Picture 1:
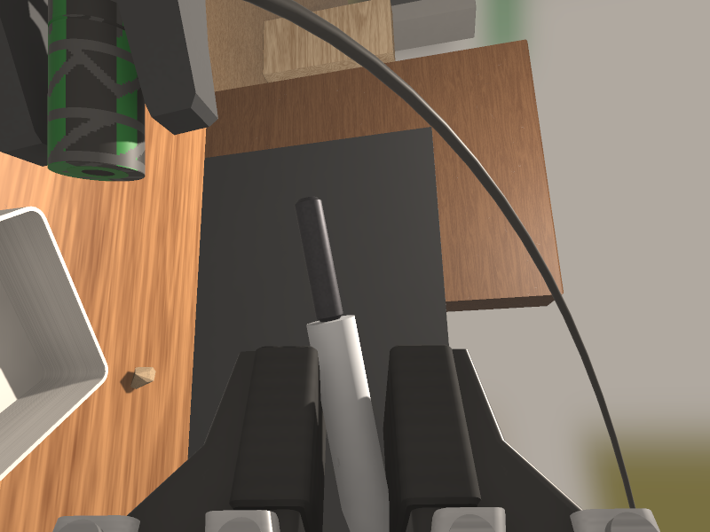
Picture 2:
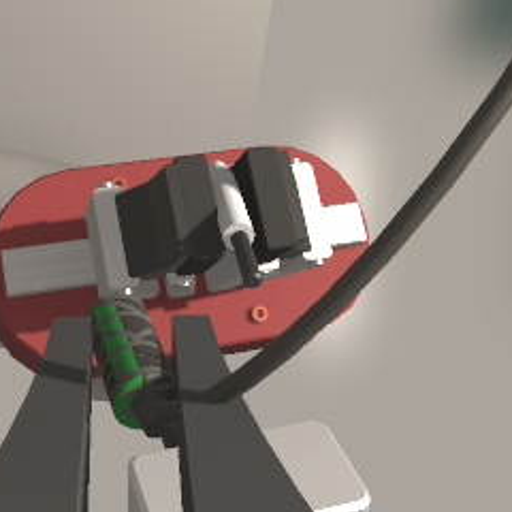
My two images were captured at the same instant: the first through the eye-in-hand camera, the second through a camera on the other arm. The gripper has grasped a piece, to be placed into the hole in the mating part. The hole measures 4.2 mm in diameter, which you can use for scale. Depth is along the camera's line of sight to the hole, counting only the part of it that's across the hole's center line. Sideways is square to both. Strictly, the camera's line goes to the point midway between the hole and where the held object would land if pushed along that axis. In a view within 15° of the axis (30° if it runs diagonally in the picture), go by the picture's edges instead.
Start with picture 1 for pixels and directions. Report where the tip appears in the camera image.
[307, 199]
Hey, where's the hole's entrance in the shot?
[98, 172]
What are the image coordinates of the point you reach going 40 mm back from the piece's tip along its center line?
[359, 469]
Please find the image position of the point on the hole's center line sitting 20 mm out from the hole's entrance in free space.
[98, 311]
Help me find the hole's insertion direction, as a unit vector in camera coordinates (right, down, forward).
[-0.01, -1.00, 0.02]
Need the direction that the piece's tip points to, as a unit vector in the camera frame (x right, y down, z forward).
[-0.19, -0.98, 0.02]
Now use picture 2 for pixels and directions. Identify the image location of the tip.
[253, 282]
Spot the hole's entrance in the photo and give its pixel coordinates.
[115, 319]
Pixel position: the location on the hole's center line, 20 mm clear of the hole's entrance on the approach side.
[95, 265]
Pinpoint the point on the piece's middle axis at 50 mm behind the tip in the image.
[217, 172]
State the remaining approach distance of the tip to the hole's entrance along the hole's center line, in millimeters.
4 mm
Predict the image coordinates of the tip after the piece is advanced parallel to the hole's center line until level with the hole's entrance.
[260, 292]
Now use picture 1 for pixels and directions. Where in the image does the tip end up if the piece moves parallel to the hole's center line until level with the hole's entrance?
[306, 172]
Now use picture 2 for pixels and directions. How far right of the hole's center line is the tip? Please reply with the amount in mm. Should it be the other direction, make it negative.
28
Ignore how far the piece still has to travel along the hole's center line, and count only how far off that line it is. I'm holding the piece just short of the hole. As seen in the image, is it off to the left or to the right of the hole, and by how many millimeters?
To the right, 28 mm
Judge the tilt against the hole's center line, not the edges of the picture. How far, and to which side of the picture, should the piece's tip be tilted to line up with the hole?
10° to the right
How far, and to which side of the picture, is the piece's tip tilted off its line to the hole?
10° to the left
